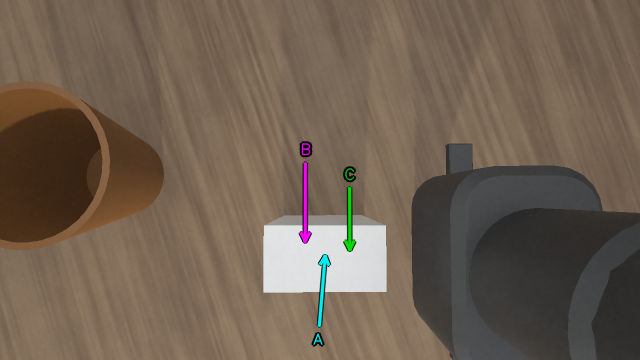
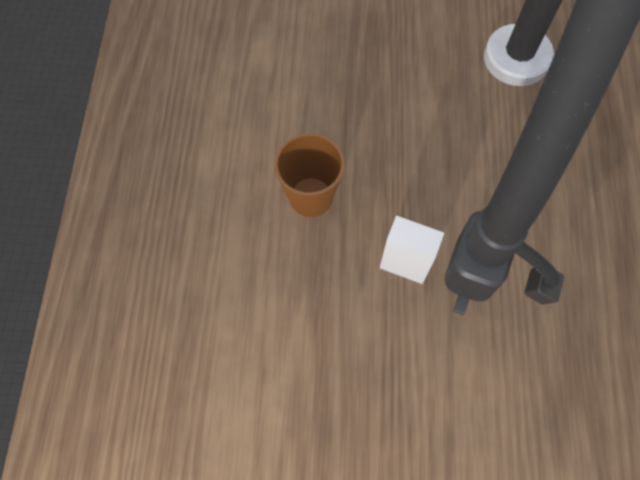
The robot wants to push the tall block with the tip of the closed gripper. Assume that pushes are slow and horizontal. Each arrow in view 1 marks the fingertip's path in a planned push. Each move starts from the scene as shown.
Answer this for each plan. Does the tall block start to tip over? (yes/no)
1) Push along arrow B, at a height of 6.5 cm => yes
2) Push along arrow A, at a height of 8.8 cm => yes
